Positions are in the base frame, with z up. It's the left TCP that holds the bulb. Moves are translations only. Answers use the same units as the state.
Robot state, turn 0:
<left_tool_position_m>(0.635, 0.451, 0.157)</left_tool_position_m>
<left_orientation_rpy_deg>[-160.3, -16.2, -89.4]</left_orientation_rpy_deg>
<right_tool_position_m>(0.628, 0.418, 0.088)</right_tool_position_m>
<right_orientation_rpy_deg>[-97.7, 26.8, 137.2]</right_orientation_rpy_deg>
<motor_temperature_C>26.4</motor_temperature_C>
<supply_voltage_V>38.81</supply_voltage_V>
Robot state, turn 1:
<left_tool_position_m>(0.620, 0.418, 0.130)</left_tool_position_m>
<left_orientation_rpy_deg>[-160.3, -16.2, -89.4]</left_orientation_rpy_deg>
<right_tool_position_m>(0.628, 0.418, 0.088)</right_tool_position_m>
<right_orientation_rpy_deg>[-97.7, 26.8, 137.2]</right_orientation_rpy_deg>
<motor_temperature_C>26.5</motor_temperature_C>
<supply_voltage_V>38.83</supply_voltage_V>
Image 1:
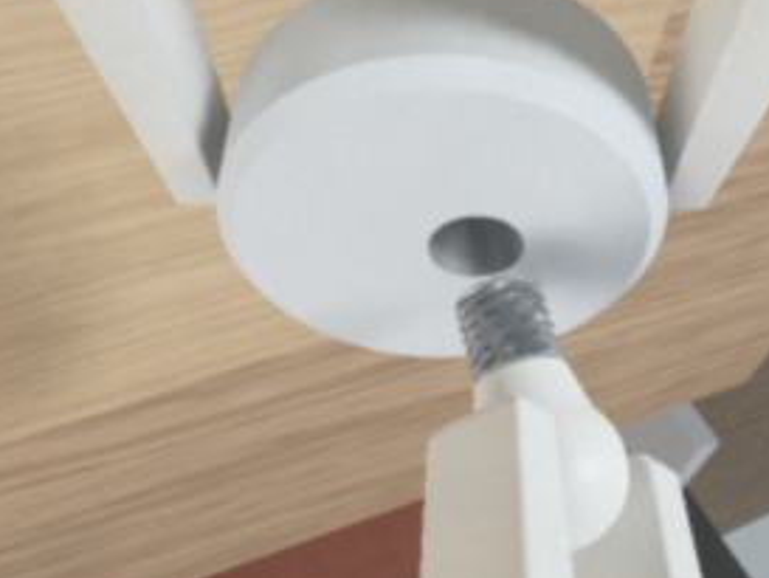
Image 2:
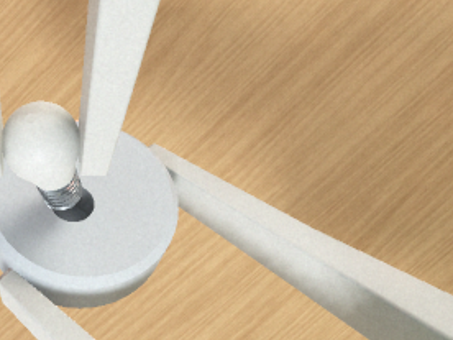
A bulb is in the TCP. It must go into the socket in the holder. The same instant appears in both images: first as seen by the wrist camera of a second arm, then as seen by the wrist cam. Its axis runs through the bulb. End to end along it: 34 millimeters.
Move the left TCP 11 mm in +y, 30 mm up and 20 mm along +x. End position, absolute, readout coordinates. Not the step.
(0.640, 0.429, 0.160)
